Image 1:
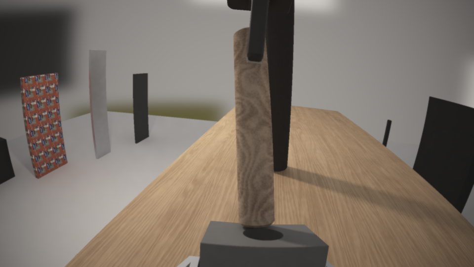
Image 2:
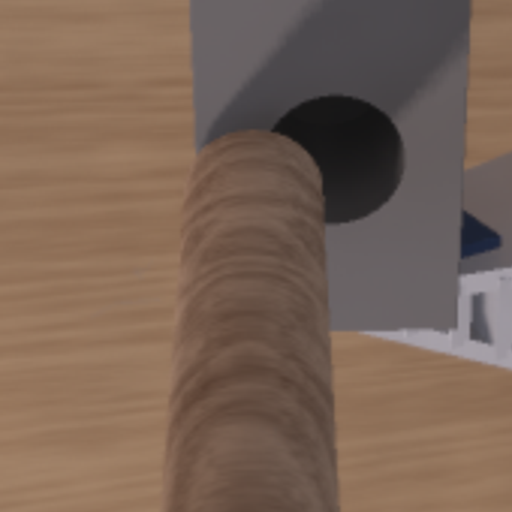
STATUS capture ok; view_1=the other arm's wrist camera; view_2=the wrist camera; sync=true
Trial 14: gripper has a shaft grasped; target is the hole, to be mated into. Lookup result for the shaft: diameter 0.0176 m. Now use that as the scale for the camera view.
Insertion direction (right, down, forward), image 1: [-0.07, 0.99, -0.13]
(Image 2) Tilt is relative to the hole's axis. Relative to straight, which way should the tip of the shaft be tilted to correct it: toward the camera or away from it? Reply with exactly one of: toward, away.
away
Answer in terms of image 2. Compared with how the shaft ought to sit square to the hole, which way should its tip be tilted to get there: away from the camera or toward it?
Away from the camera
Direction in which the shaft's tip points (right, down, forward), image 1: [0.03, 0.99, -0.12]
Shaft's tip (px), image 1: (256, 223)
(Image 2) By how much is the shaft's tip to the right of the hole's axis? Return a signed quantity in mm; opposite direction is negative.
-10
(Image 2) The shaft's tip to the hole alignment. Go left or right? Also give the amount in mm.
10 mm right
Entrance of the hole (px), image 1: (263, 234)
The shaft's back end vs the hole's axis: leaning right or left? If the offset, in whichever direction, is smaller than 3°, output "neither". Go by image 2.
neither
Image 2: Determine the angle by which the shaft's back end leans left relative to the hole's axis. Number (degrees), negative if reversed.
0
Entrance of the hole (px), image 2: (334, 160)
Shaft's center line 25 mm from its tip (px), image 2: (252, 297)
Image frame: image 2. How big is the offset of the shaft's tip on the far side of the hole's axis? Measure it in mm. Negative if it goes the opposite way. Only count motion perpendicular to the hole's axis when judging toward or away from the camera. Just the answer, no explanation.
2
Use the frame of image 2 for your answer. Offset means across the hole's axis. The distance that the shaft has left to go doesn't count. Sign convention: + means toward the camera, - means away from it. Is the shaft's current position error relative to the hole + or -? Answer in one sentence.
The error is -.
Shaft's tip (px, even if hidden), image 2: (253, 184)
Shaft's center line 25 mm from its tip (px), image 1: (255, 173)
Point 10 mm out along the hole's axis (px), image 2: (336, 195)
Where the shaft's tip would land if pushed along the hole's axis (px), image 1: (256, 227)
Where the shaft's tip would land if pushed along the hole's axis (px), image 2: (253, 177)
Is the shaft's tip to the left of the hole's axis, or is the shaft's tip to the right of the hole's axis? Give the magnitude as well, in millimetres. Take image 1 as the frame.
3 mm left
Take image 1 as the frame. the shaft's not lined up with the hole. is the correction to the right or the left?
to the right
